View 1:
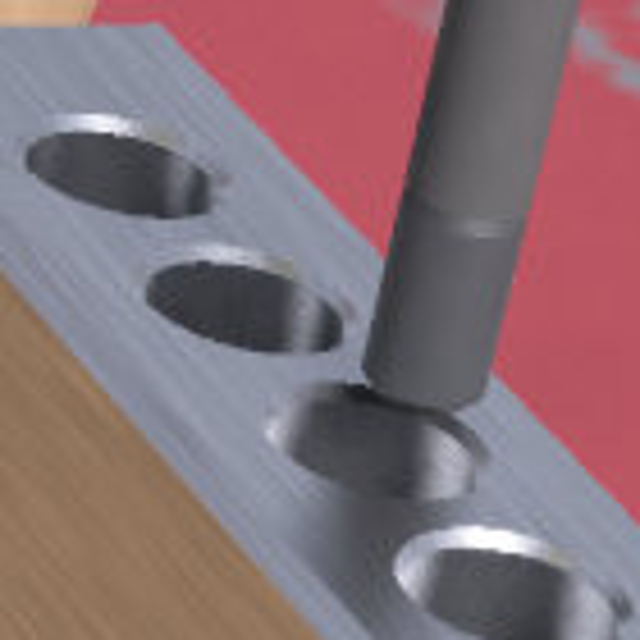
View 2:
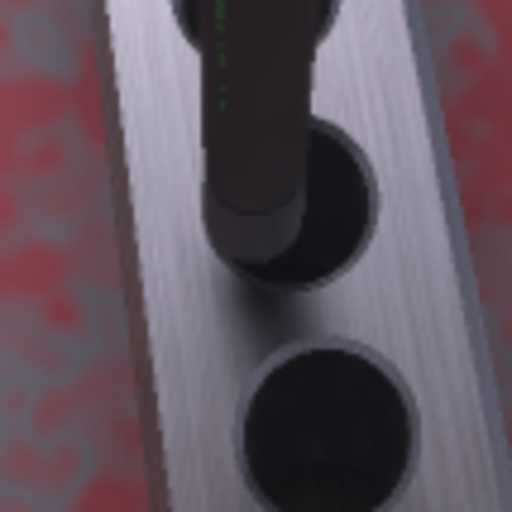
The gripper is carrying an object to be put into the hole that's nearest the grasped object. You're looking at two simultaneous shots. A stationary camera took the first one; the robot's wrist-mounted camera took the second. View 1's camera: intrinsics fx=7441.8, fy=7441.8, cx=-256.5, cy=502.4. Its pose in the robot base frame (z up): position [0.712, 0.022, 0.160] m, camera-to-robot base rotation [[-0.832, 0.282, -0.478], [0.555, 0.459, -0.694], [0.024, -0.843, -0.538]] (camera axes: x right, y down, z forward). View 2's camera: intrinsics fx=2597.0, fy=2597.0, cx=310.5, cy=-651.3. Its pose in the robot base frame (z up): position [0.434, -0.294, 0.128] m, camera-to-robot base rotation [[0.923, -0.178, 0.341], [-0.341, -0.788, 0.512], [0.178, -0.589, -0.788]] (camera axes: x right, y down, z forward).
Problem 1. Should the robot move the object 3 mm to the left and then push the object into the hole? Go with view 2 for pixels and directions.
No. That move goes the wrong way. Shift the object 3 mm to the right. Then guide it straight in.

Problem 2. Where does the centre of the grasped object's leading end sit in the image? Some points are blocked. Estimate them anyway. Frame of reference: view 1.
(420, 392)

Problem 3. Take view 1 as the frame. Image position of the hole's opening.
(376, 440)

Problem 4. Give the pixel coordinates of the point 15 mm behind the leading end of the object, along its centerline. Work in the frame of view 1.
(477, 152)

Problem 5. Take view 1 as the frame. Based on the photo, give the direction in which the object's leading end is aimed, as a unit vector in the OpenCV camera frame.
[-0.16, 0.86, 0.48]

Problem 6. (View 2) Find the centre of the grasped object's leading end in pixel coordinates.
(253, 215)

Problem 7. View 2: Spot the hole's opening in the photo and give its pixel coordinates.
(290, 200)

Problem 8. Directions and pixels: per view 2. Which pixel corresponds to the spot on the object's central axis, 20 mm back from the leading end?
(255, 122)

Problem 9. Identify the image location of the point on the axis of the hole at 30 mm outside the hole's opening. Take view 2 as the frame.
(286, 55)

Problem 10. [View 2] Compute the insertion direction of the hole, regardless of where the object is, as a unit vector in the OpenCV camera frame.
[0.00, 0.57, 0.82]

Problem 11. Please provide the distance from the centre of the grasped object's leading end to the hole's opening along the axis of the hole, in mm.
2 mm

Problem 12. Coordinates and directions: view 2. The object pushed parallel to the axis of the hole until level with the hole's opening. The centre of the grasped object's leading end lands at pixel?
(253, 224)

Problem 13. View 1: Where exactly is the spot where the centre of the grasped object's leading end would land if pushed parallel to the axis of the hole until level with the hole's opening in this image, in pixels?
(410, 427)

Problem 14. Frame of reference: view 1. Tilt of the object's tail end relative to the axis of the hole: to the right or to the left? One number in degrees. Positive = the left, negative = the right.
1

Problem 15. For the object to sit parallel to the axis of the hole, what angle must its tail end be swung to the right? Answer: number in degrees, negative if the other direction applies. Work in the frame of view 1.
1
